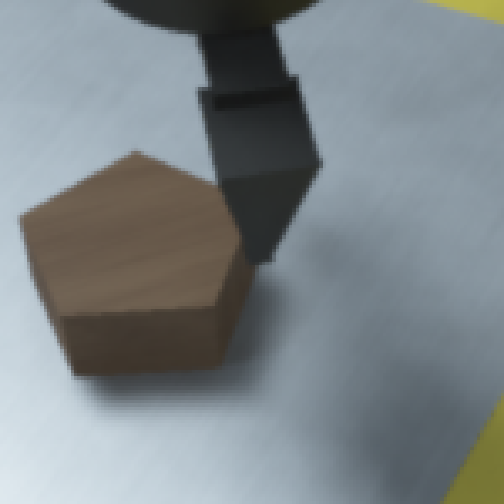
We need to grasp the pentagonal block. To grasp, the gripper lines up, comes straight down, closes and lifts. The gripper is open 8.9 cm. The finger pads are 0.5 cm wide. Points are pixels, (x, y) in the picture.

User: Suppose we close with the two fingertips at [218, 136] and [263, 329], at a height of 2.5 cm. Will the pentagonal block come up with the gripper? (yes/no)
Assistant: no
